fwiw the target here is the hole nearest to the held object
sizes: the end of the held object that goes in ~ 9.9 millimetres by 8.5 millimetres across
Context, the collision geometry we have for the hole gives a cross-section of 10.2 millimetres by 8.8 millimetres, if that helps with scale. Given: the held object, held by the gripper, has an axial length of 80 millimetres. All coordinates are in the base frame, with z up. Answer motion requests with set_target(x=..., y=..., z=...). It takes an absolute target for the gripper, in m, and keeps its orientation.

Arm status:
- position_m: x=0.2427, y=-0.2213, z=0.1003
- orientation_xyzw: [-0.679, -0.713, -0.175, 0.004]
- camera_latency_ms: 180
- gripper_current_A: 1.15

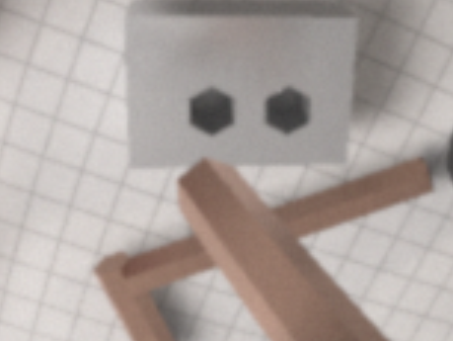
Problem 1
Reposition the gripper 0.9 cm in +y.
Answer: set_target(x=0.2427, y=-0.2123, z=0.1003)
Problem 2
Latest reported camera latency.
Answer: 180 ms
